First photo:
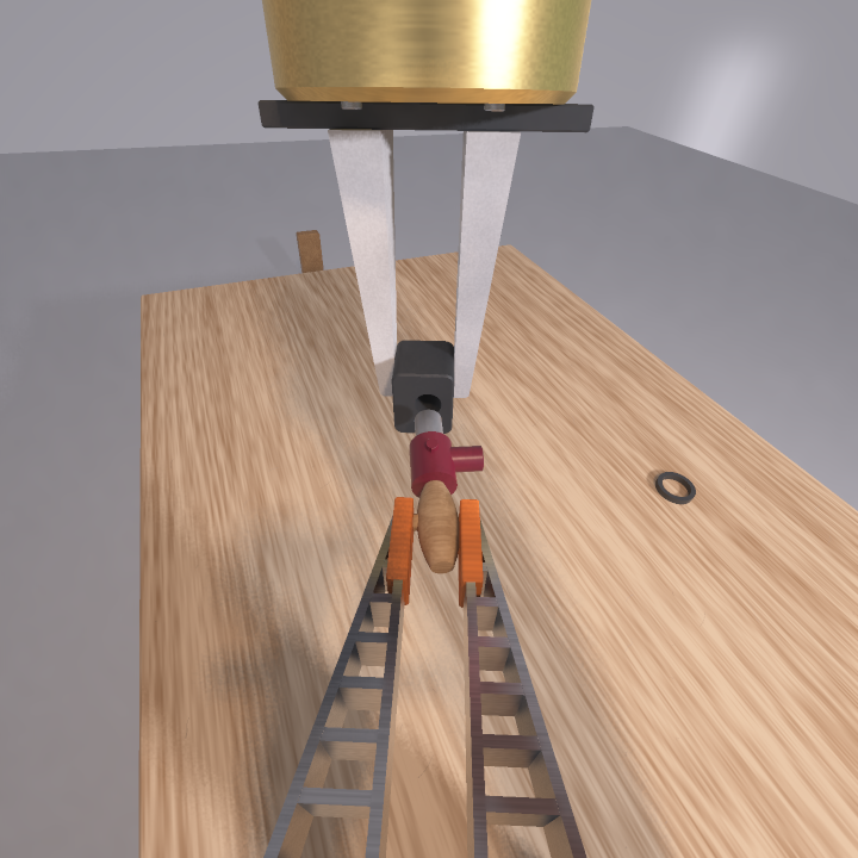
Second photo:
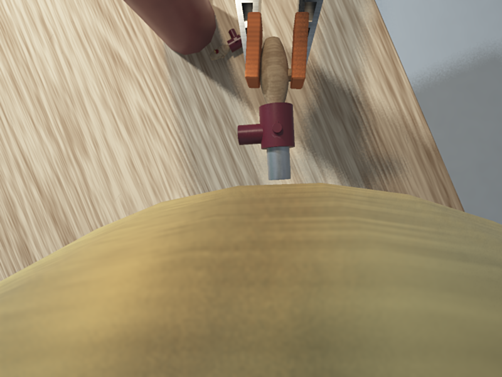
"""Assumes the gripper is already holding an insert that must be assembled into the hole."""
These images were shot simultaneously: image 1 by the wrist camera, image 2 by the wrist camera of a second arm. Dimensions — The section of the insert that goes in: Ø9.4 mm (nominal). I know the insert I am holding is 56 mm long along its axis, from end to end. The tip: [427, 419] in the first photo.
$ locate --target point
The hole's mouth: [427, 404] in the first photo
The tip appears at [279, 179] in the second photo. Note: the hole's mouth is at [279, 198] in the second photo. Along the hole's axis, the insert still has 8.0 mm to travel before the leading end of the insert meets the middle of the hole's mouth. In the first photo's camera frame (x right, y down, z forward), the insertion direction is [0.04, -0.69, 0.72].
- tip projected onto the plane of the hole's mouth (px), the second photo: [278, 198]
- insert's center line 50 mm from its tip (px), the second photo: [273, 56]
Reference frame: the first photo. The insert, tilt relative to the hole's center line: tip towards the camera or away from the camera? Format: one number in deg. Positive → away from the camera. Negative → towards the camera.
-1
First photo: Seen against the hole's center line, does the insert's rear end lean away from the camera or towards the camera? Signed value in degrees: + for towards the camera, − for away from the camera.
-1
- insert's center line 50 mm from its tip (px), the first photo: [440, 546]
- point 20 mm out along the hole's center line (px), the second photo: [281, 150]
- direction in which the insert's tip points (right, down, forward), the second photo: [0.06, 1.00, 0.05]
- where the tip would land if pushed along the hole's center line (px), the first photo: [428, 404]
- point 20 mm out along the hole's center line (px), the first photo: [425, 444]
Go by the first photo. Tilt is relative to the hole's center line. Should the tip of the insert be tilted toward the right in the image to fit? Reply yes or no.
yes
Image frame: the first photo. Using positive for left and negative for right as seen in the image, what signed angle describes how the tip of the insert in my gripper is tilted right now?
6°
